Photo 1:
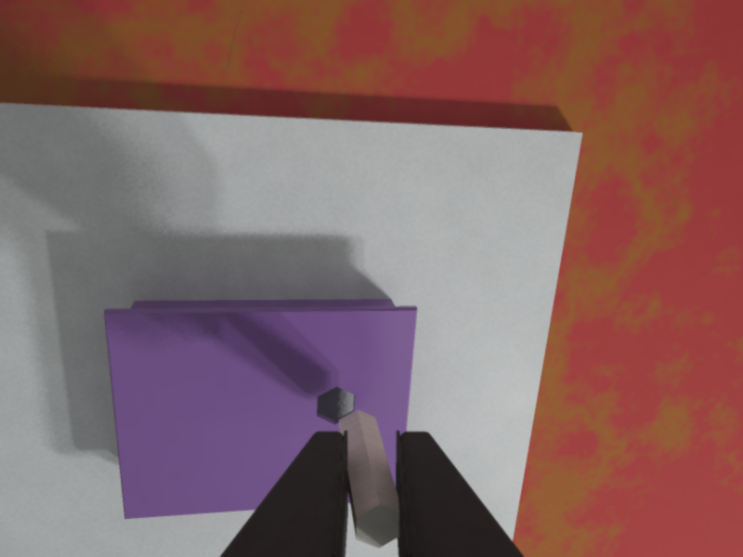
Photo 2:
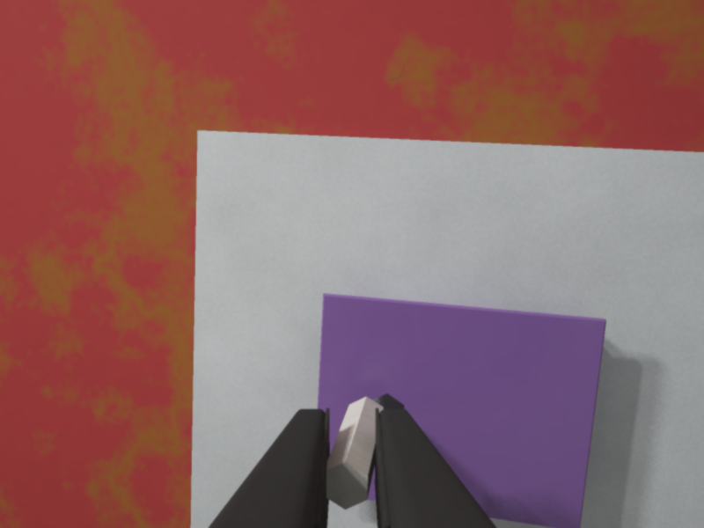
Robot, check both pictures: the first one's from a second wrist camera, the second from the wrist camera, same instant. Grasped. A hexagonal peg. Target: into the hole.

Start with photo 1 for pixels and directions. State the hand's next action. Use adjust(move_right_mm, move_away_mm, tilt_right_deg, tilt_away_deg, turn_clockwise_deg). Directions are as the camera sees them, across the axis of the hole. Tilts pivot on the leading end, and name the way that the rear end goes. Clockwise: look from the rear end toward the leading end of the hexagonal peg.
adjust(-3.5, -2.5, 1, 1, 3)
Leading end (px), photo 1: (357, 427)
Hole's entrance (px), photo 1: (335, 405)
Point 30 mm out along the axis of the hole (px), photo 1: (354, 495)
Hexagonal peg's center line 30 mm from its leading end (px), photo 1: (379, 526)
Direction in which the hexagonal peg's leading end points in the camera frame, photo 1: [-0.15, -0.31, 0.94]
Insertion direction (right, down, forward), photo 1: [-0.17, -0.33, 0.93]
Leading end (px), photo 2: (366, 415)
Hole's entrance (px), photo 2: (386, 412)
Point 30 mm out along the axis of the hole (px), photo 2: (368, 475)
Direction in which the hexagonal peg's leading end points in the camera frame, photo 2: [0.15, -0.15, 0.98]
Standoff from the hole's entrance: 6.7 mm
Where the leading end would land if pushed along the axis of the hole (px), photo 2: (370, 404)
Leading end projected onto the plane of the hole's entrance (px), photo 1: (353, 411)
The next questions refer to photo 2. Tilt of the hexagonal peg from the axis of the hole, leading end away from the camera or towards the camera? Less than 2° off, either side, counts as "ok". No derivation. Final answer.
ok
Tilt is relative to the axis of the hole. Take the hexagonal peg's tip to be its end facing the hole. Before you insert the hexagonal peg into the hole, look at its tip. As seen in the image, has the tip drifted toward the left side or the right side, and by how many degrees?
The left side, 2 degrees
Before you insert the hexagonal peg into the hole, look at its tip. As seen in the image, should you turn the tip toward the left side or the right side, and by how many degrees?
The right side, 2 degrees
